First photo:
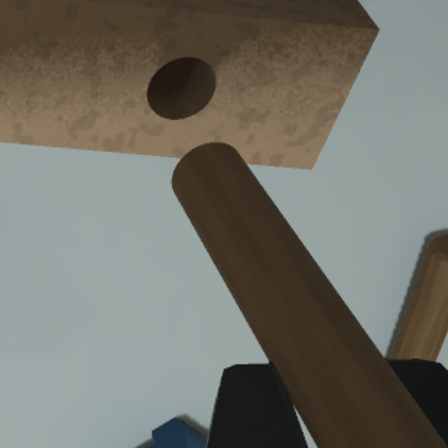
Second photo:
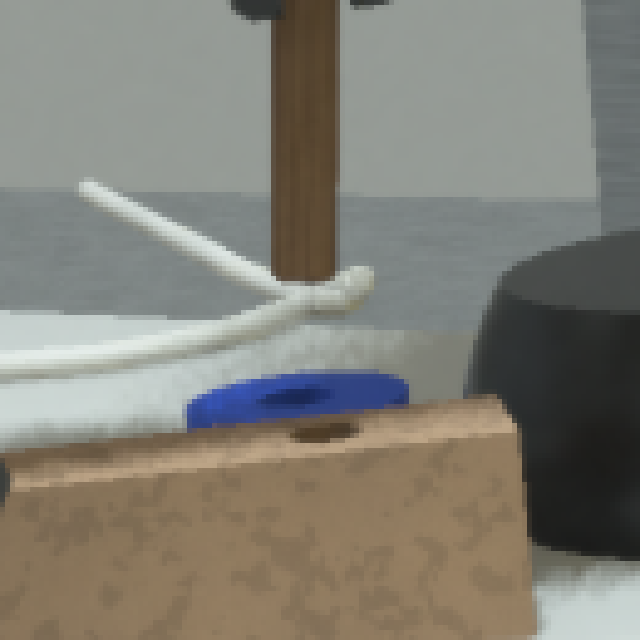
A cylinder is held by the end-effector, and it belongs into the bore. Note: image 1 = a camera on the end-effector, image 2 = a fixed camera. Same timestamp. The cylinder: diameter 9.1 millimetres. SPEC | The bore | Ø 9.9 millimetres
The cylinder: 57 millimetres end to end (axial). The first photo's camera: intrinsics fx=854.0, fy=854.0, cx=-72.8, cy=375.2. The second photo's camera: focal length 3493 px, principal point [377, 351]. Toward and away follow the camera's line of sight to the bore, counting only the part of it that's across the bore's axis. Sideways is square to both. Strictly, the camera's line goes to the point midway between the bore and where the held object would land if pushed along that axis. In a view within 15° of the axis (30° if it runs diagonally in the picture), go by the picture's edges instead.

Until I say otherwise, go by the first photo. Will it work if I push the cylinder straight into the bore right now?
No. Swing the cylinder's rear end 7 deg to the left, pivoting on its tip. Shift the cylinder 1 mm to the right. Then guide it straight in.
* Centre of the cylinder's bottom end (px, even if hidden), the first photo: [204, 170]
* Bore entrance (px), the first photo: [181, 89]
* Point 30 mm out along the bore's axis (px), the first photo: [225, 212]
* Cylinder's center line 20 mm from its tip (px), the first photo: [261, 260]
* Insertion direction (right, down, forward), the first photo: [0.02, -0.73, 0.68]
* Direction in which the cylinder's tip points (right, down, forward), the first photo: [-0.09, -0.69, 0.72]
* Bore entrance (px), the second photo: [326, 433]
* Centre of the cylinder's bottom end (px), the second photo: [304, 280]
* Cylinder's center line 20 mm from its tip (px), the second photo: [304, 129]
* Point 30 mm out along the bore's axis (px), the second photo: [303, 213]
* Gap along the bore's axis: 21 mm
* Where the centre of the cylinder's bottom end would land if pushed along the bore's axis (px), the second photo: [319, 434]
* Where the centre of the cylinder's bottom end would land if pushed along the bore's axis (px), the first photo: [175, 88]
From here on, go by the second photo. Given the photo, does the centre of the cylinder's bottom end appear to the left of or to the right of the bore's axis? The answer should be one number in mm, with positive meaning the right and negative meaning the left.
-1
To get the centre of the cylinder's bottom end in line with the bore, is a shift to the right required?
Yes
